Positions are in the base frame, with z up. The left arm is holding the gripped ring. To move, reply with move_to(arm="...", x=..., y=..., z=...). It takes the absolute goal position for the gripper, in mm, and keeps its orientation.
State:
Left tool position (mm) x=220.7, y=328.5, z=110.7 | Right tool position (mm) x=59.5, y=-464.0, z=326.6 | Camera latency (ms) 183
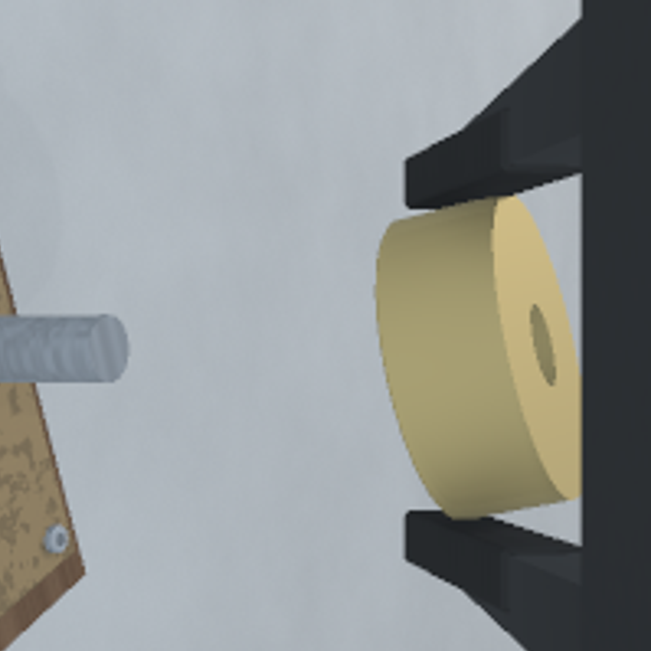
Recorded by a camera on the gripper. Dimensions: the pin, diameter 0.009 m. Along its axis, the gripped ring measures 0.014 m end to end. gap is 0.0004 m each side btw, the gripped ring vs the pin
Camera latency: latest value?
183 ms
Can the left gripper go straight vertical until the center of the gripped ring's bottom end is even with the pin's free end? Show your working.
Now at x=220.7, y=328.5, z=110.7
Move by x=0.0, y=0.0, z=-47.0
x: 220.7 + 0.0 = 220.7
y: 328.5 + 0.0 = 328.5
z: 110.7 - 47.0 = 63.7
So: move_to(arm="left", x=220.7, y=328.5, z=63.7)
